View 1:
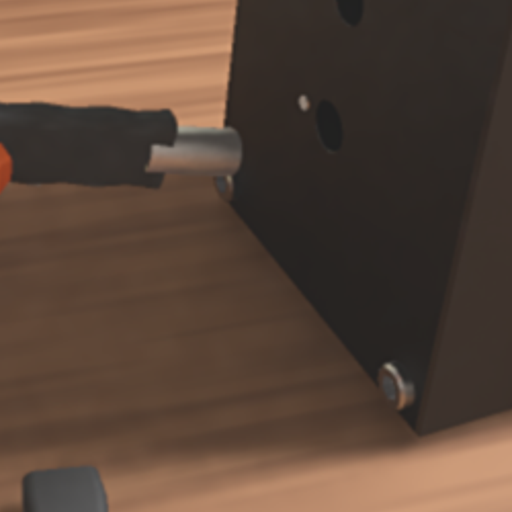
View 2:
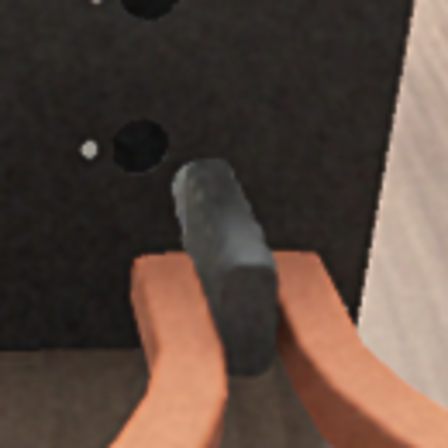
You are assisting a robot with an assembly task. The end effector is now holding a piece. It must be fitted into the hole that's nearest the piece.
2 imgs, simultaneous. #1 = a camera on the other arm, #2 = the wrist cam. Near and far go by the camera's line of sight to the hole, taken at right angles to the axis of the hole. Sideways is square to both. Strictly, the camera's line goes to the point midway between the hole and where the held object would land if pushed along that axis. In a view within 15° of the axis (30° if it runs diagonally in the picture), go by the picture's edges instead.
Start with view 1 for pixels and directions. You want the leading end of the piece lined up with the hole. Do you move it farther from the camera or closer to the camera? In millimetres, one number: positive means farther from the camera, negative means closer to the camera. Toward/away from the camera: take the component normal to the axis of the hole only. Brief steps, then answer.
View 1: tip at (231, 152), hole at (328, 126)
View 2: tip at (199, 187), hole at (140, 147)
Let g be the gap along the axis, d the offset away from view 1's camera, and s the offset downward in view 1
s ≈ 0.7 mm
In view 1 it looks 13.6 mm out along the axis: 0.88 g + 0.48 d = 13.6
In view 2 it looks 5.2 mm across the axis (right is positive): -0.95 d + 0.31 s = 5.2
Solving: g = 18.3 mm, d = -5.2 mm
Answer: 5.2
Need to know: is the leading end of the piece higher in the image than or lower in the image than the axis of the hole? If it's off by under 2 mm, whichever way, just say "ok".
ok
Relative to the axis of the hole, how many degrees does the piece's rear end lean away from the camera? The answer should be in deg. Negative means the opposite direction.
-3
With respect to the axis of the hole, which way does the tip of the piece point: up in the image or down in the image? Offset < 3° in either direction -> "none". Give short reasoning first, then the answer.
Tip at (231, 152)
30 mm back along its center line: (22, 143)
If it were straight, that would be at (24, 196)
The difference has a component of 52.2 px up in the image
At about 7.8 px/mm, that's 52.2 / 7.8 = 6.7 mm
Its rear end leans asin(6.7 / 30) = 13° that way, so its tip points down in the image
Answer: down
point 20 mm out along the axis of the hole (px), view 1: (204, 152)
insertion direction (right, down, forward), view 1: [0.90, -0.20, 0.39]
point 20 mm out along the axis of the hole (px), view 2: (161, 213)
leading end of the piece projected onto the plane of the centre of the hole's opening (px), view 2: (176, 127)
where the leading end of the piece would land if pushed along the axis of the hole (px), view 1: (347, 127)
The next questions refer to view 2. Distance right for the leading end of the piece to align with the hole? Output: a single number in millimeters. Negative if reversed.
-5.3
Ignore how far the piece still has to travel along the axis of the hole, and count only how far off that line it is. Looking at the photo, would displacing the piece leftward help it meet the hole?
Yes
